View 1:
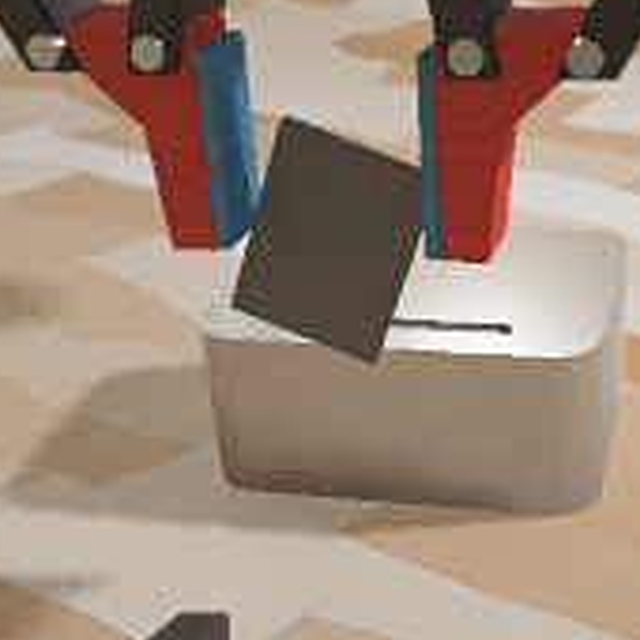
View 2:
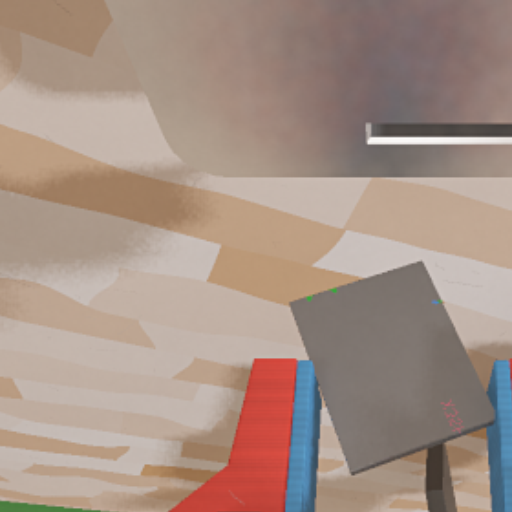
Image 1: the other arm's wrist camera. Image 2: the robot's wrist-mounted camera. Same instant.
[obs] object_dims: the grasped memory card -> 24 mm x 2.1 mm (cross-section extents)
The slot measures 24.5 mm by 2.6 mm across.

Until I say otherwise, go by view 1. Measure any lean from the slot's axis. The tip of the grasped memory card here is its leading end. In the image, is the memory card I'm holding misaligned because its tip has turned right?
No
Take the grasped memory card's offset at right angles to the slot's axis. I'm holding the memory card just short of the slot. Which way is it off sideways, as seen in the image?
Left.
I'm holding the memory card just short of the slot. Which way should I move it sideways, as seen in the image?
Right.
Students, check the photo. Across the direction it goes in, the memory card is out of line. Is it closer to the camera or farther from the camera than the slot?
Closer
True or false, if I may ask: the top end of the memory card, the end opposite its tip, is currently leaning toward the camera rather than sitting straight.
True
